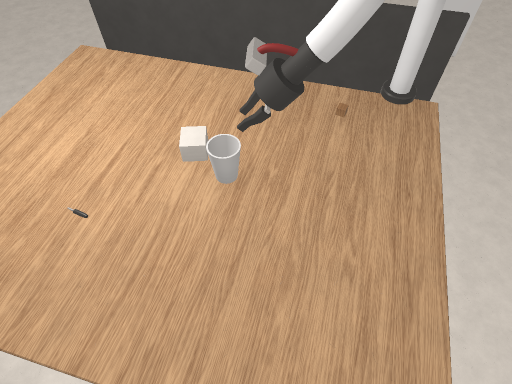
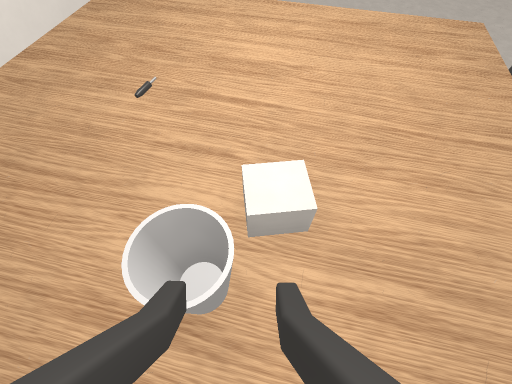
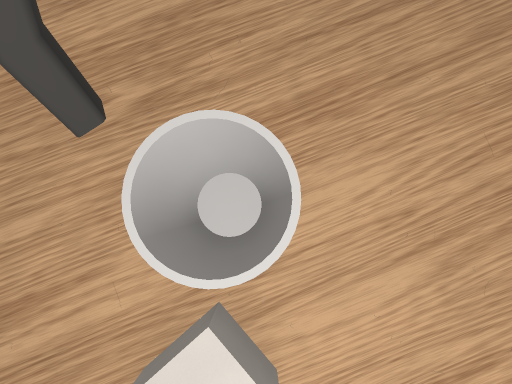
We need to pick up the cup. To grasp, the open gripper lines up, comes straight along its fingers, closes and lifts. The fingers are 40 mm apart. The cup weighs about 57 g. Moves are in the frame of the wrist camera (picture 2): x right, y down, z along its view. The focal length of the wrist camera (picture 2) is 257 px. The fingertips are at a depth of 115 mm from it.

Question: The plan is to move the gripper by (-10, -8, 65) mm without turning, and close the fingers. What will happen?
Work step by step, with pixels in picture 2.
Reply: Open fingertips: (197, 248) and (254, 249)
Their height above the table: 76 mm
Way in: clear.
The fingers overlap it by 26 mm from their tips.
Width at the pads: 6 mm
Once gripped, the pads press on it about 10° from head-on.
Weight: about 57 g
Center of mass: (193, 272)
The pads can hold that.
Answer: It's held firmly, and lifts cleanly.

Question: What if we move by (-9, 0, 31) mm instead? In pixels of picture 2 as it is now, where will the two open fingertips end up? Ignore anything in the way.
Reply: (184, 274) and (254, 275)

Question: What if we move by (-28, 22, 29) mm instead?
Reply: (150, 316) and (222, 317)

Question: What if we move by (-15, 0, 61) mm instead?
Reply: (187, 260) and (246, 261)

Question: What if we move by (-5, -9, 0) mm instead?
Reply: (174, 277) and (264, 278)
